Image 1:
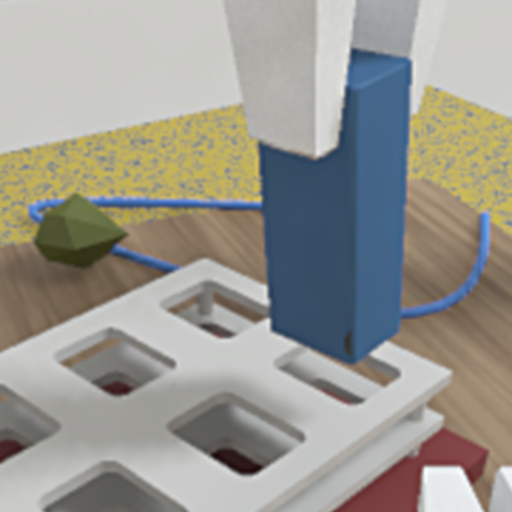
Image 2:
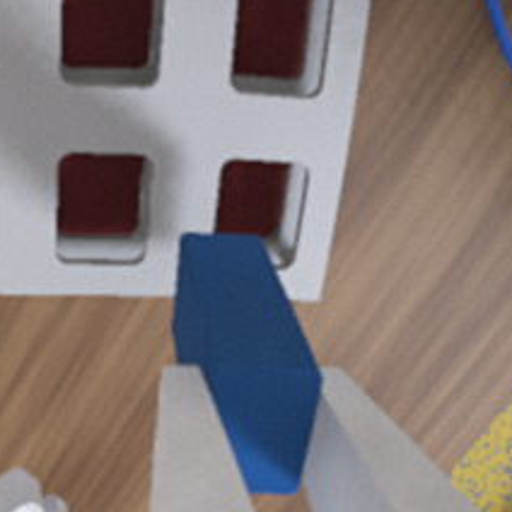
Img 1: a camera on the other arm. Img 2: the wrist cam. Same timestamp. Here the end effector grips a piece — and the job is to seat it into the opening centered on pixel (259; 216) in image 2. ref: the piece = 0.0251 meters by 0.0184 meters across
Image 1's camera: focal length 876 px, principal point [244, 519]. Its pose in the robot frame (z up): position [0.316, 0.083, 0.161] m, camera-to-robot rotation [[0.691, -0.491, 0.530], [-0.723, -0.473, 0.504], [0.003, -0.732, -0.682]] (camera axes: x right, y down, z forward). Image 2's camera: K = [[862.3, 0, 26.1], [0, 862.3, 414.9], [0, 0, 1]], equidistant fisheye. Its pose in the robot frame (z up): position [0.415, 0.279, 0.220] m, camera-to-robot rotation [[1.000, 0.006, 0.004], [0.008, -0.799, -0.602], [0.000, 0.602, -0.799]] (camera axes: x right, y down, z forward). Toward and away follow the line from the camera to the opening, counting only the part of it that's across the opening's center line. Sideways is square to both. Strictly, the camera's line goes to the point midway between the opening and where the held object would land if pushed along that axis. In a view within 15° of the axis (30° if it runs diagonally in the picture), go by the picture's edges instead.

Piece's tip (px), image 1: [334, 331]
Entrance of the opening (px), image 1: [336, 368]
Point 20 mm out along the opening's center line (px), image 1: [342, 298]
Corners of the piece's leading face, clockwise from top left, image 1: [269, 331], [318, 299], [400, 331], [352, 366]
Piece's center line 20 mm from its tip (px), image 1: [333, 250]
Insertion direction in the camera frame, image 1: [0.00, 0.73, 0.68]
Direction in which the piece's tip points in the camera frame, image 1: [0.08, 0.72, 0.69]
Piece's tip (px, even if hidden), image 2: [216, 285]
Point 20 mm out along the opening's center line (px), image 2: [280, 253]
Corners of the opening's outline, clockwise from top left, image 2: [221, 157], [311, 163], [293, 271], [208, 267]
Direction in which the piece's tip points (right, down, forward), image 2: [0.07, -0.56, 0.83]
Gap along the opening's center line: 20.2 mm
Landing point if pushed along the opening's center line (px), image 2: [200, 245]
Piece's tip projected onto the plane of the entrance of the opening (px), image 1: [328, 403]

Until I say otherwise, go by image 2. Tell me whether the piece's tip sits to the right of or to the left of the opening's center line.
Left

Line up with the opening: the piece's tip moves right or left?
Right

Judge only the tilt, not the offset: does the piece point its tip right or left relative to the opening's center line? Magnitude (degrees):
Right, 2°

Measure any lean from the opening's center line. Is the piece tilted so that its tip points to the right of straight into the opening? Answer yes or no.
yes

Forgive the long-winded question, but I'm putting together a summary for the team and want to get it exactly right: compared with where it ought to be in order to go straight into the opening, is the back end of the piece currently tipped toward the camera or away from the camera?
Toward

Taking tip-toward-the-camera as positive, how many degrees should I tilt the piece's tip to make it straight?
4 degrees

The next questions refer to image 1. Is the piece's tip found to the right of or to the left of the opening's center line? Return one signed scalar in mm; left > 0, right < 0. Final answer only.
1.3

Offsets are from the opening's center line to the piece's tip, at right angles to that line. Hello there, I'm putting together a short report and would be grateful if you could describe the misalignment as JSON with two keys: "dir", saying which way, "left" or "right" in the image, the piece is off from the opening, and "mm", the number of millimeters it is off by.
{"dir": "left", "mm": 1.3}
